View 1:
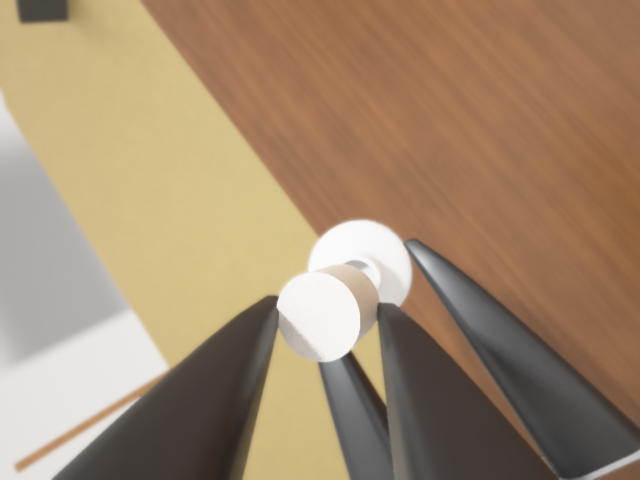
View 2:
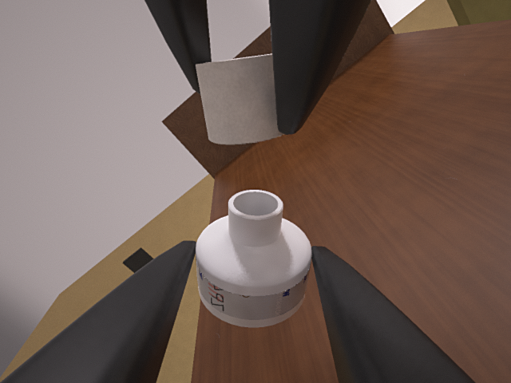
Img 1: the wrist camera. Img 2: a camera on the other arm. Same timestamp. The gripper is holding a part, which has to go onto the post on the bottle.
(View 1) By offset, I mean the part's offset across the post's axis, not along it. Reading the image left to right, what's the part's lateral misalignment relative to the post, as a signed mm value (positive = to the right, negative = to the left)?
-2 mm
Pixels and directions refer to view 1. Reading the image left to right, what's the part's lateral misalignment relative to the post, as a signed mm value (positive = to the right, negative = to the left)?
-2 mm
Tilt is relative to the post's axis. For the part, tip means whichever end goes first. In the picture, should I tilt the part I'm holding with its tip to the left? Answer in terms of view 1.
Yes
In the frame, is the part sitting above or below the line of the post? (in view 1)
Below
